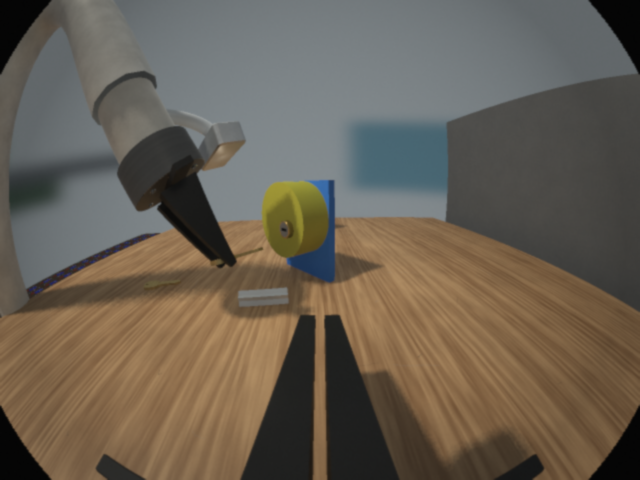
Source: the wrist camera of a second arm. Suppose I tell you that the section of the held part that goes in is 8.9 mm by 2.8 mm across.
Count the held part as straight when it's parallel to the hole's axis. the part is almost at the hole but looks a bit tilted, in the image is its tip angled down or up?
its tip is angled up.
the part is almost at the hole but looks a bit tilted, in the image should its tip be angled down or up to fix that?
its tip should be angled down.
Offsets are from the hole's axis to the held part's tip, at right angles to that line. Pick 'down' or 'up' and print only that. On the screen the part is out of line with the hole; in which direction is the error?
down
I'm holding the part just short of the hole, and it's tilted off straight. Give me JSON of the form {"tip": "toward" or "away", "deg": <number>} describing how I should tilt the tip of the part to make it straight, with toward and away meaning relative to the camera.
{"tip": "toward", "deg": 5}
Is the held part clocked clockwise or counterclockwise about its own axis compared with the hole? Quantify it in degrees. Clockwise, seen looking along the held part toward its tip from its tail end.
Can't tell exactly from this view: probably between 16 degrees clockwise and 34 degrees counterclockwise. I'd look again from closer, or from another side.
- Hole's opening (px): (283, 229)
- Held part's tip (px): (262, 248)
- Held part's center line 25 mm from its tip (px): (239, 255)
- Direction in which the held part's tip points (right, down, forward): [0.67, -0.22, 0.71]
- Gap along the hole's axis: 29.0 mm
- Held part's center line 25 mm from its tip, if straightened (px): (238, 254)
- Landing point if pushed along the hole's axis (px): (287, 242)
